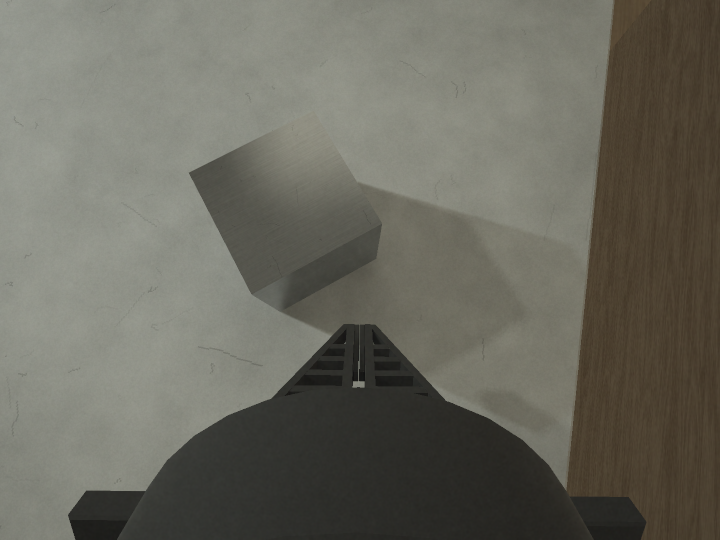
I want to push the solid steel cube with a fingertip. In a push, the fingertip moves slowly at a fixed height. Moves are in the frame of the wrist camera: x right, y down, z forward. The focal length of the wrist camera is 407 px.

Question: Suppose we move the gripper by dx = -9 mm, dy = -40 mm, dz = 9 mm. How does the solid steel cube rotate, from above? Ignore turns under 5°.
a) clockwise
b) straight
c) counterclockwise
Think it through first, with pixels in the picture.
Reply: The push goes from [359, 329] to [336, 227].
In the picture, it goes mostly up.
The center of mass is at [295, 221]. Projected to the push's height, it's at [287, 205].
The push's line passes right of the center of mass.
Pushing up, right of the center of mass, turns it counterclockwise.
Answer: c
